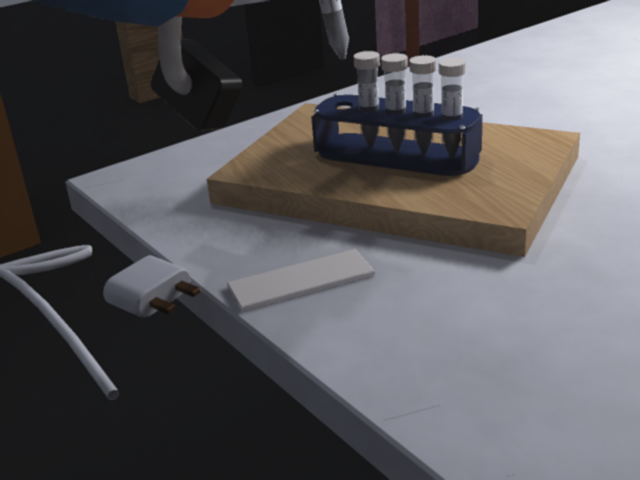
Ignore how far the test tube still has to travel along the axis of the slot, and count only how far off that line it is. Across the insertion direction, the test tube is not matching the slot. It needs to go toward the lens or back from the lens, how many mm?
Toward the lens, 3.9 mm.
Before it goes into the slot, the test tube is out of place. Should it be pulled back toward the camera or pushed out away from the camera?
Pulled back
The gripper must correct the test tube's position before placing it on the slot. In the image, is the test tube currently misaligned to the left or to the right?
To the right
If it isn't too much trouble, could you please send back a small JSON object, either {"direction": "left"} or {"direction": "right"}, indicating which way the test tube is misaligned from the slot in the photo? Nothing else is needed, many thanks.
{"direction": "right"}
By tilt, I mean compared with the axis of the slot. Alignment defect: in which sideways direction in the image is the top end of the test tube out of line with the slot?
Left
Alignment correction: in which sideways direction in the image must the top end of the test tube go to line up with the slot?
Right
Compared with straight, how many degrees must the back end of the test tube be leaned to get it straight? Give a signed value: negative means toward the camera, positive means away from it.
-6°
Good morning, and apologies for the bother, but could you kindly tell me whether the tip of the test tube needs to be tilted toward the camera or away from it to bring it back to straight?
Away
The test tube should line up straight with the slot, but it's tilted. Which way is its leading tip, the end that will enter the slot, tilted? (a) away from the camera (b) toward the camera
b
